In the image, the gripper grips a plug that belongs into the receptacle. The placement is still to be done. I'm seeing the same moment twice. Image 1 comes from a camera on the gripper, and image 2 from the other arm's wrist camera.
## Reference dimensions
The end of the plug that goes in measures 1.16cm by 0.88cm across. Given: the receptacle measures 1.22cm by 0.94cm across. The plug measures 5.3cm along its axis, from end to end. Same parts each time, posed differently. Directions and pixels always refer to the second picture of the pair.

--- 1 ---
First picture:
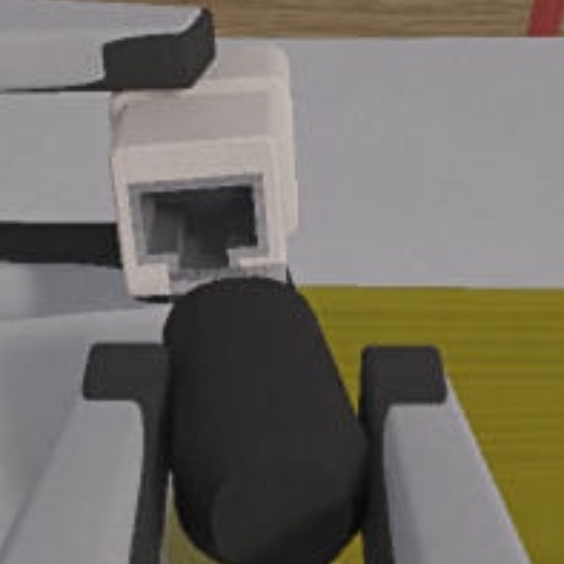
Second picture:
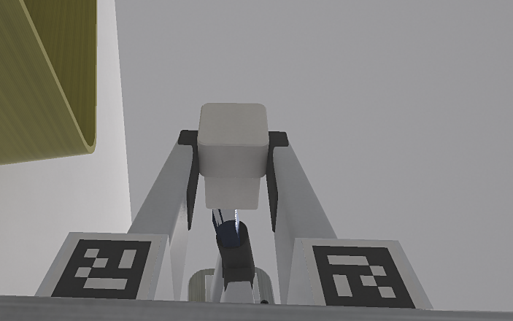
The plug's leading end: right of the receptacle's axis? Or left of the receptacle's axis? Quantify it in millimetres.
Left, 2 mm

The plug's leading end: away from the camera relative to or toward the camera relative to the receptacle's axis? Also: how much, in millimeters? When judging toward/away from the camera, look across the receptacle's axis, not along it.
Away, 4 mm

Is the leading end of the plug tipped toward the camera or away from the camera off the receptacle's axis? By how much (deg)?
Toward, 6°
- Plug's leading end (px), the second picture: (226,213)

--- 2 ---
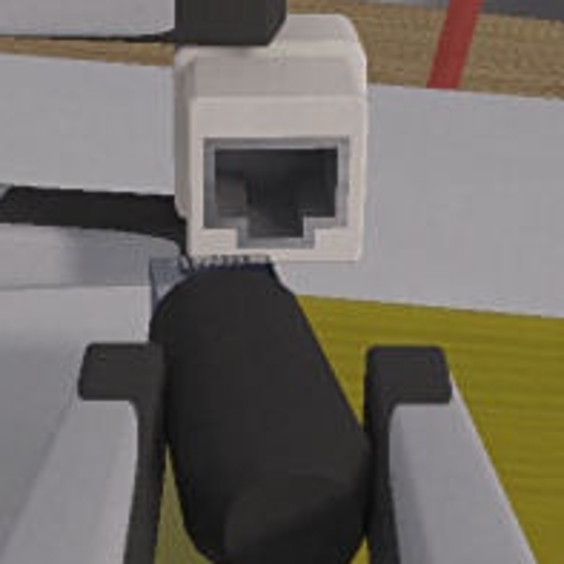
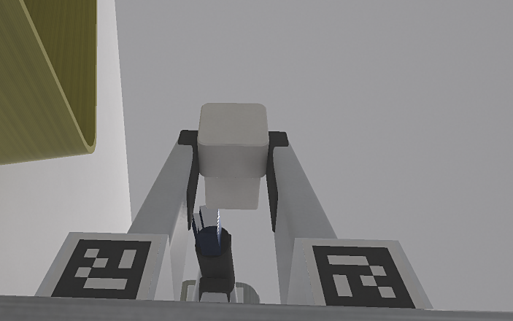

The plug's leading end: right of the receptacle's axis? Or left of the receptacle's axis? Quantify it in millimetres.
Left, 8 mm

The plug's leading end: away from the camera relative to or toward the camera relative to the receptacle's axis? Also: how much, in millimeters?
Toward, 7 mm

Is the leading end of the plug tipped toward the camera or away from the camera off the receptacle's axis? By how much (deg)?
Toward, 5°
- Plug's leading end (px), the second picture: (208,218)

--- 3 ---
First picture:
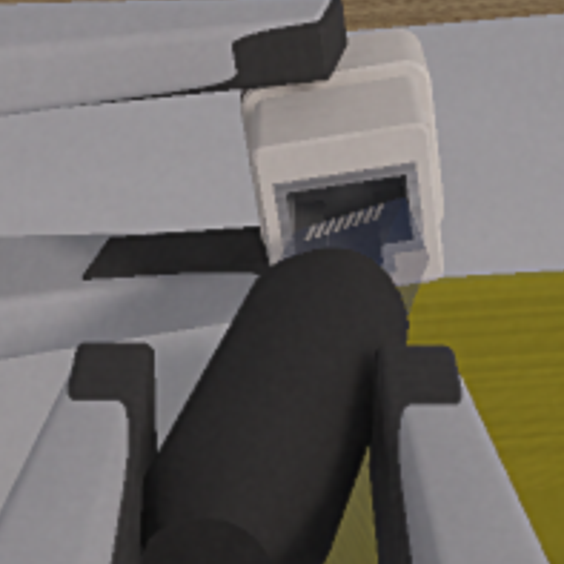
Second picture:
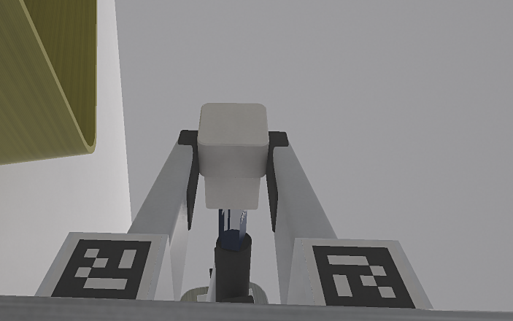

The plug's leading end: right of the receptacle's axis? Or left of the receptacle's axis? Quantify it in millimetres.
Right, 1 mm

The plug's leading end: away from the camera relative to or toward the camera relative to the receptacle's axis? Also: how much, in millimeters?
Away, 1 mm

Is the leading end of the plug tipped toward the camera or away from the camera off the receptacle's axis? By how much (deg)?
Away, 14°
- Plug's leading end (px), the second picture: (235,207)

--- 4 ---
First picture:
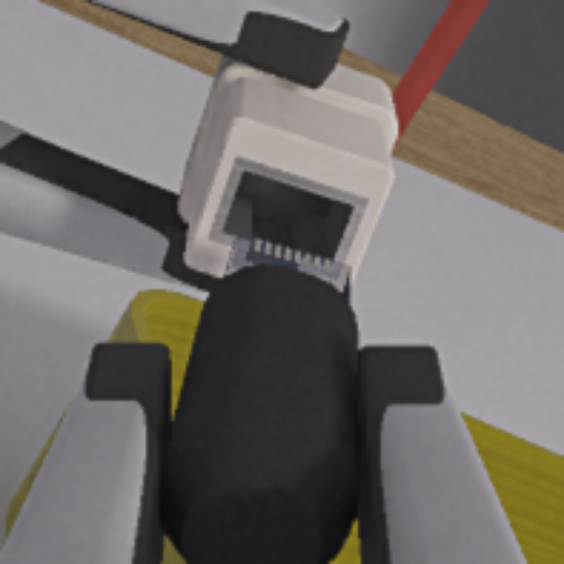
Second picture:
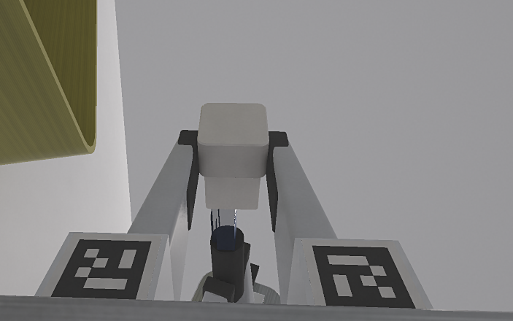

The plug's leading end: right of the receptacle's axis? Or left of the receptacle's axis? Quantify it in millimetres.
Left, 2 mm

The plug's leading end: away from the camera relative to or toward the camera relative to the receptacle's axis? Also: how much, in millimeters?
0 mm

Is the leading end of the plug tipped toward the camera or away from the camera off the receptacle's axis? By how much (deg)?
Away, 4°
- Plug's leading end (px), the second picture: (226,211)

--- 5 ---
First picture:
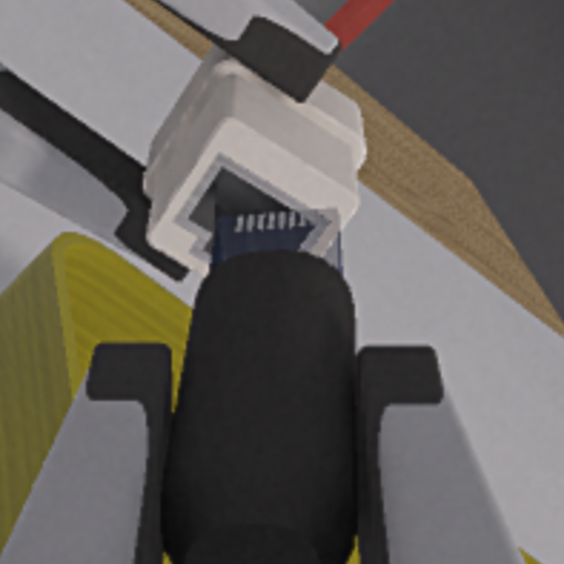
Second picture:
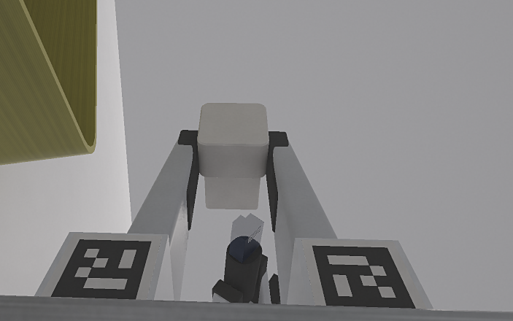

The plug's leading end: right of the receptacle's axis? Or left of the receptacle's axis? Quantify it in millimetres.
Right, 6 mm

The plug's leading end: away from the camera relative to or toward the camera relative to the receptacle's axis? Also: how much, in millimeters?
0 mm

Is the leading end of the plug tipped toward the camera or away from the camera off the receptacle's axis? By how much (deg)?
Away, 1°
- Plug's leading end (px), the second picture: (248,225)

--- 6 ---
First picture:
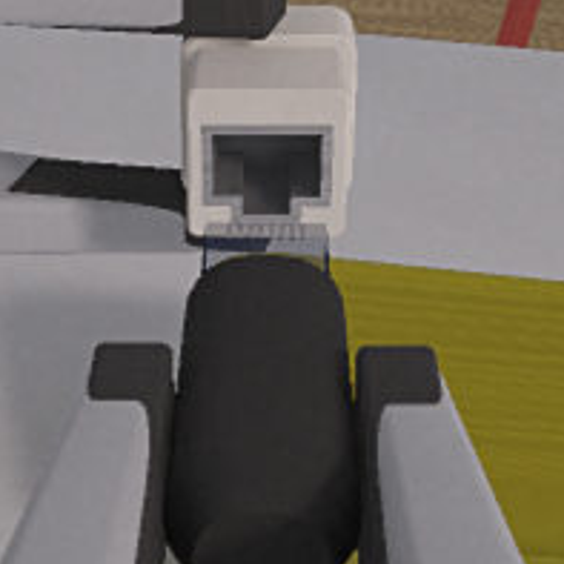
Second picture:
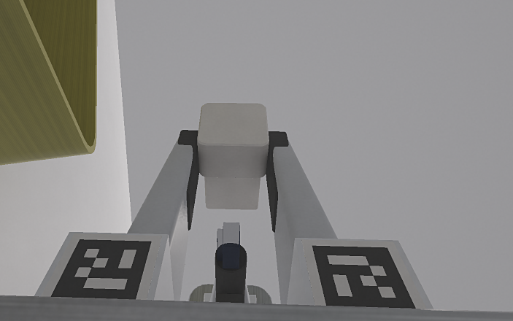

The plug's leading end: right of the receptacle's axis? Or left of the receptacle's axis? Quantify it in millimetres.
0 mm

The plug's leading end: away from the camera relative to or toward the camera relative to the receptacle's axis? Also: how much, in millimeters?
0 mm

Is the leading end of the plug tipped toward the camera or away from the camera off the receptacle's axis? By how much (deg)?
0°
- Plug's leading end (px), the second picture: (231,233)
